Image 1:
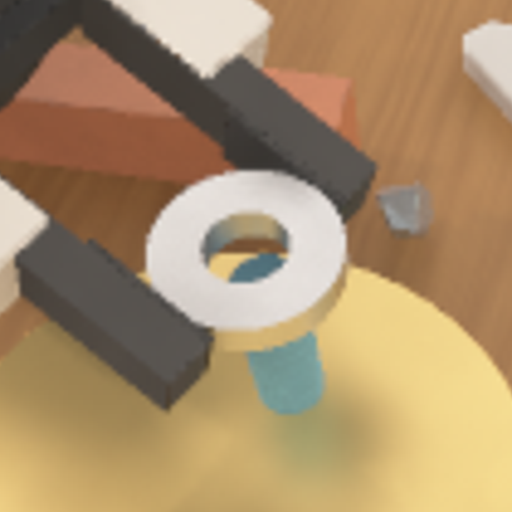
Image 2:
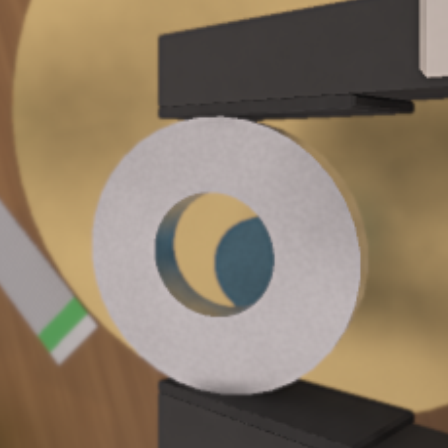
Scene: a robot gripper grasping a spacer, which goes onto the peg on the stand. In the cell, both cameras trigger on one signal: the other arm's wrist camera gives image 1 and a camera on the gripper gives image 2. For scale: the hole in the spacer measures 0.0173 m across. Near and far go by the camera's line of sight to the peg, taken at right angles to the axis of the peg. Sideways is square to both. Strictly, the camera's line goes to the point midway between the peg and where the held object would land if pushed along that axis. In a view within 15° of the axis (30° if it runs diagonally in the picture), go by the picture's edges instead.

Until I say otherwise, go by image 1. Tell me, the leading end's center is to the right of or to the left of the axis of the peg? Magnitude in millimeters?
2.0 mm left
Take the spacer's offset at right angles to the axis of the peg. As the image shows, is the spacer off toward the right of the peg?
No
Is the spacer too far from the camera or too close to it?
Too close to the camera, by 4.2 mm.
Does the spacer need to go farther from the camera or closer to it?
Farther from the camera, by 4.2 mm.
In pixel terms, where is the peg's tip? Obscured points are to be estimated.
x=265, y=284
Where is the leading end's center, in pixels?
x=251, y=270
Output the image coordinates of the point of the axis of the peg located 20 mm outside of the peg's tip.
x=249, y=224
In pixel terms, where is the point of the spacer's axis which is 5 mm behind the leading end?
x=248, y=255
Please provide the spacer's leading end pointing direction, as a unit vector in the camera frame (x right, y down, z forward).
[0.01, 0.50, 0.87]
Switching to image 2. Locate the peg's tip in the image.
x=262, y=267
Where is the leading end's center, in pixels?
x=228, y=247
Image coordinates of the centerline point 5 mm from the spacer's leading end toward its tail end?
x=217, y=252
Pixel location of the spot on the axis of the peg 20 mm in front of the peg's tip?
x=224, y=286
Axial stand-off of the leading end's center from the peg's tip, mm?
11.2 mm
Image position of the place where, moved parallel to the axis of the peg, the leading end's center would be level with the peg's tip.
x=249, y=240
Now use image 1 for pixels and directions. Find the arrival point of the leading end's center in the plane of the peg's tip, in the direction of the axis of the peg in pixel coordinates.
x=260, y=303
